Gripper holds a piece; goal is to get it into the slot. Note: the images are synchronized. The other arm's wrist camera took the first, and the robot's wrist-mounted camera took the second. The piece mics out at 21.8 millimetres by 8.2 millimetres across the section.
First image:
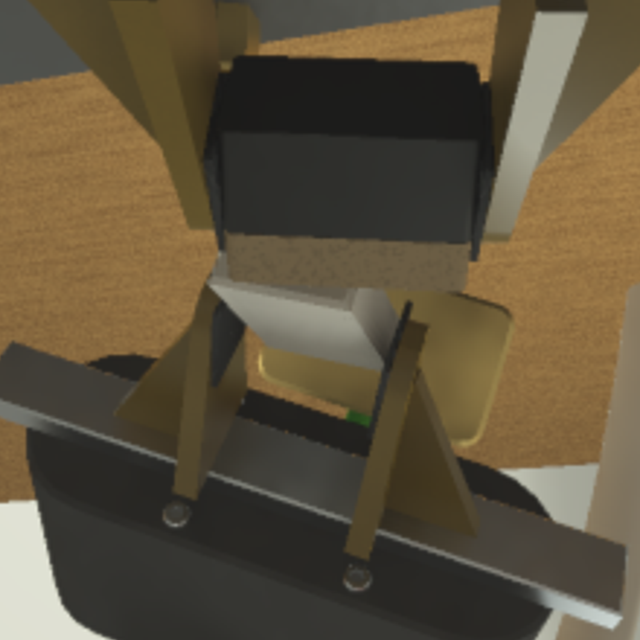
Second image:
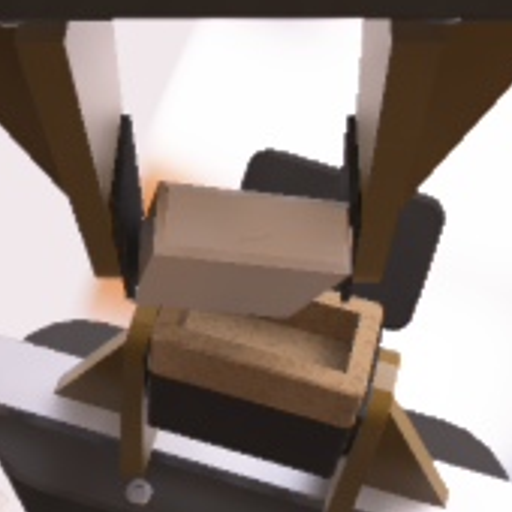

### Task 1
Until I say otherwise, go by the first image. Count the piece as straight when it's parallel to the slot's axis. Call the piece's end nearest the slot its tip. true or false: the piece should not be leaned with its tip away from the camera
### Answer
false

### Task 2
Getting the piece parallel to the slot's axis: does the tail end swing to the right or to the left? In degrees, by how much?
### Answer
left, 14°

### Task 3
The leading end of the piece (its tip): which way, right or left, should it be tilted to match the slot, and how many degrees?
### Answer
Right, 14°

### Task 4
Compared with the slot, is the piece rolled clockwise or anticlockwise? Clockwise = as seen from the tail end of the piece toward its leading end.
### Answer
anticlockwise

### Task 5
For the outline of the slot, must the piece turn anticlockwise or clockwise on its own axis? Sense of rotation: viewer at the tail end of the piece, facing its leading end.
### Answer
clockwise

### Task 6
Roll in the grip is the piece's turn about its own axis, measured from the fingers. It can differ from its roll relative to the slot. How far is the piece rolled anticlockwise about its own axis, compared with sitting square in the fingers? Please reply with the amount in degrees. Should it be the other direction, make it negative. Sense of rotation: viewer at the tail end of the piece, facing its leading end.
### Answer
-3

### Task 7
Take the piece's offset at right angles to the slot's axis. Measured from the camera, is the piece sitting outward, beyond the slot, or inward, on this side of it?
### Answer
Outward

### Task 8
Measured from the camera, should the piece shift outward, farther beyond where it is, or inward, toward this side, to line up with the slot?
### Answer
Inward
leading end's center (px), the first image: [283, 267]
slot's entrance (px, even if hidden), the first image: [349, 245]
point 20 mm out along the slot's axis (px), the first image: [347, 346]
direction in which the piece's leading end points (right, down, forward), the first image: [-0.25, -0.41, -0.88]
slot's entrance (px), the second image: [269, 319]
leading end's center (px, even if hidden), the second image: [209, 282]
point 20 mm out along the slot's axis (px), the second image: [289, 225]
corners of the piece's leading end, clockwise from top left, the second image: [140, 253], [280, 268], [278, 311], [136, 297]
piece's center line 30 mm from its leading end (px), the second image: [253, 230]
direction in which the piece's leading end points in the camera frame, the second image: [-0.16, 0.20, 0.97]
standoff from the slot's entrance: 6 mm
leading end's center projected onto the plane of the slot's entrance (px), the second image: [206, 307]
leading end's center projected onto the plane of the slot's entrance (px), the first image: [282, 238]

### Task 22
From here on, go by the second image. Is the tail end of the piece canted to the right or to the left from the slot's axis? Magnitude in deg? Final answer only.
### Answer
right, 9°

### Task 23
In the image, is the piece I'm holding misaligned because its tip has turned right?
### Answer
No
